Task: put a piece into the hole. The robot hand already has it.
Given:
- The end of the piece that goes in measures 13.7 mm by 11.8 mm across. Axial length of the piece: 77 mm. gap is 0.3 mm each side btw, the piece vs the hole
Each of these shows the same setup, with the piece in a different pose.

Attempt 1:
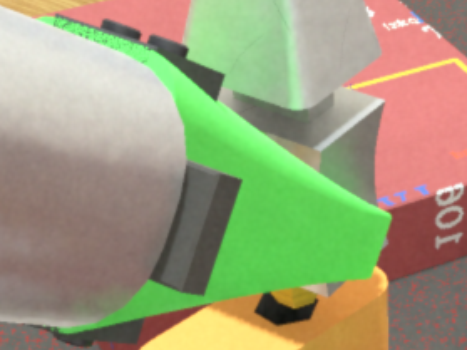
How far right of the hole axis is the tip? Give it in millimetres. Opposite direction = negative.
2.3
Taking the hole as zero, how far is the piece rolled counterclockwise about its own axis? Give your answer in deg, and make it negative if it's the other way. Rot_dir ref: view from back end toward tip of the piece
10
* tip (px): (296, 295)
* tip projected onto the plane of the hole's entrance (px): (297, 306)

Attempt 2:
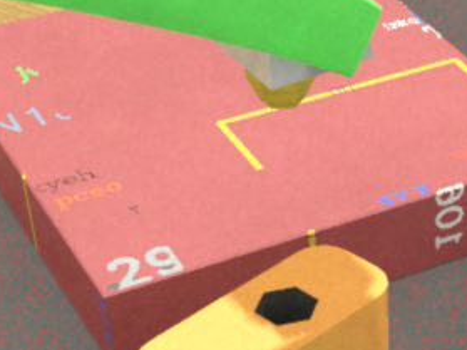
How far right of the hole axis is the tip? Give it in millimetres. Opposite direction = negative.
2.0
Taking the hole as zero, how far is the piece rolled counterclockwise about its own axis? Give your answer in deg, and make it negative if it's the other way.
-14
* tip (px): (282, 99)
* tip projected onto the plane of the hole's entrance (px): (295, 299)

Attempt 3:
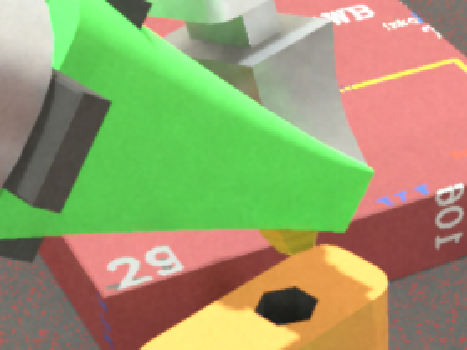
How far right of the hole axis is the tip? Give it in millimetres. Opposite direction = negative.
3.3
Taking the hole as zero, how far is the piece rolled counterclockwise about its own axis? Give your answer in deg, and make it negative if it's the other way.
1
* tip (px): (298, 245)
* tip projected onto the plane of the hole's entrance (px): (301, 296)

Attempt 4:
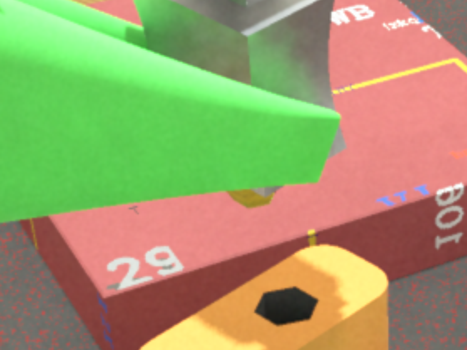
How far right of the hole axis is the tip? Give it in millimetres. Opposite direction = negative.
-4.8
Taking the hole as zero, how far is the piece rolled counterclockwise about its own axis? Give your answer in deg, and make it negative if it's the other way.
0
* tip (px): (254, 196)
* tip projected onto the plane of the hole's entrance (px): (263, 305)
